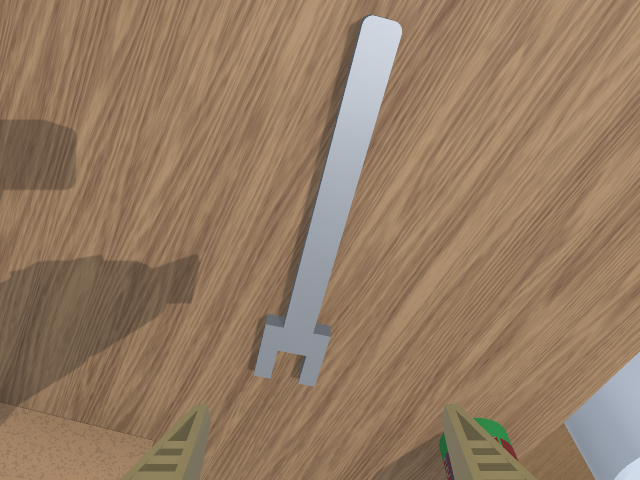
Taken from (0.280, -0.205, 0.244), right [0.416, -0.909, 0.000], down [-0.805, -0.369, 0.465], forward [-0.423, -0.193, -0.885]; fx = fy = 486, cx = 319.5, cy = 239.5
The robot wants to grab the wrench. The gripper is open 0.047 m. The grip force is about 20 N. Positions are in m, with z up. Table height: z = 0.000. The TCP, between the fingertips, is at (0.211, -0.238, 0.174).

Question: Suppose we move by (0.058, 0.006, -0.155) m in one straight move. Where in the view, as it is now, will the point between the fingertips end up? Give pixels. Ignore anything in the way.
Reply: (367, 38)

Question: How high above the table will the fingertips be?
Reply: 0.018 m

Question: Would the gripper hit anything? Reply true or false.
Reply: false

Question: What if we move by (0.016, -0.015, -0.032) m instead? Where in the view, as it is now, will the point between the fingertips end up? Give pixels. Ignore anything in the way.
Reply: (403, 291)

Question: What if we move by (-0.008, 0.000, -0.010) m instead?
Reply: (311, 402)

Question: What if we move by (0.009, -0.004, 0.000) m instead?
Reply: (364, 390)

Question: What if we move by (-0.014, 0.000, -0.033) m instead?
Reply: (304, 350)

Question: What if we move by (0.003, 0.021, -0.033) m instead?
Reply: (254, 277)

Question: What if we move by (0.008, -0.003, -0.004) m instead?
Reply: (356, 378)
